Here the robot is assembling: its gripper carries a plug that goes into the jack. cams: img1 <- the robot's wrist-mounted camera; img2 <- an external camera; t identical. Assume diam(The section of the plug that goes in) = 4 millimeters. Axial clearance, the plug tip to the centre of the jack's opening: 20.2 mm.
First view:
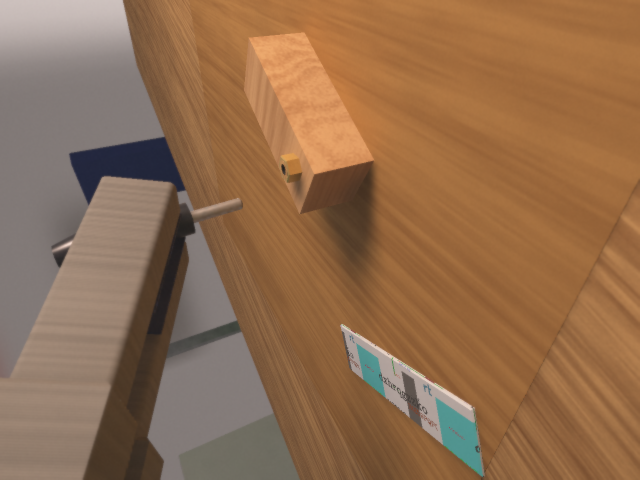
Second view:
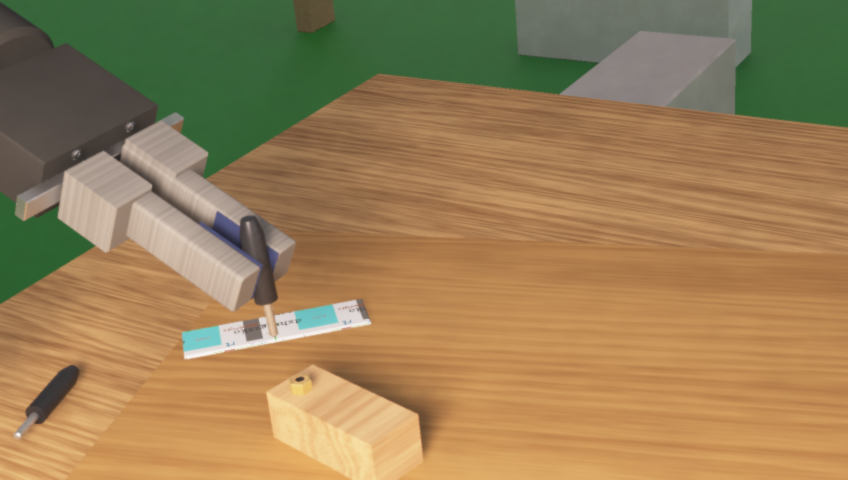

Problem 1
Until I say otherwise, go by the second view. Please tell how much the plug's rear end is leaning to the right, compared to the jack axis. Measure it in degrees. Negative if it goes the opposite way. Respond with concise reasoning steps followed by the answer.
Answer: Tip at (274, 335)
50 mm back along its center line: (251, 233)
If it were straight, that would be at (257, 234)
The difference has a component of 6.0 px to the left
At about 2.36 px/mm, that's 6.0 / 2.36 = 2.5 mm
Its rear end leans asin(2.5 / 50) = 3° that way, so its tip points to the right
Final answer: -3
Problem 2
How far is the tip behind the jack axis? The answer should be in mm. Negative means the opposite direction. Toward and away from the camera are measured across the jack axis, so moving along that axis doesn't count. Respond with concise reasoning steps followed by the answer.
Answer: The second view: tip at (274, 335), jack at (299, 379)
The first view: tip at (241, 203), jack at (283, 169)
Let g be the gap along the axis, d the offset away from the second view's camera, and s the offset to the right in the second view
s ≈ -8.2 mm
In the second view it looks 21.0 mm out along the axis: 0.85 g + 0.53 d = 21.0
In the first view it looks 8.0 mm across the axis (down is positive): 1.0 d - 0.07 s = 8.0
Solving: g = 20.1 mm, d = 7.4 mm
Final answer: 7.4
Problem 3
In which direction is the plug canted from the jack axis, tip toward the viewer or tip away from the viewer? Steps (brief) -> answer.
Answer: Tip at (274, 335)
50 mm back along its center line: (251, 233)
If it were straight, that would be at (257, 234)
The difference has a component of 1.9 px away from the viewer
At about 0.99 px/mm, that's 1.9 / 0.99 = 1.9 mm
Its rear end leans asin(1.9 / 50) = 2° that way, so its tip points toward the viewer
Final answer: Toward
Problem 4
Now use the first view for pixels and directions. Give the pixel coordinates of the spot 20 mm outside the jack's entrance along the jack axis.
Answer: (231, 181)
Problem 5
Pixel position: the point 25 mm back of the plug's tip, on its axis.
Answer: (168, 224)
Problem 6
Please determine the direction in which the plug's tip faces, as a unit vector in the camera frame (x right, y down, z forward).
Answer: [0.86, -0.31, 0.40]
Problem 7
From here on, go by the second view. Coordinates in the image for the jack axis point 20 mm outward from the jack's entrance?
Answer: (293, 340)
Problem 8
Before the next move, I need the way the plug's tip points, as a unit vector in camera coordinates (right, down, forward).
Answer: [0.15, 0.90, 0.41]
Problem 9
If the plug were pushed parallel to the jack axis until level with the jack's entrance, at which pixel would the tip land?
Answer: (280, 373)
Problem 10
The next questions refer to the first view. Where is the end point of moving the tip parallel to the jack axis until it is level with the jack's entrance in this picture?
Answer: (295, 190)
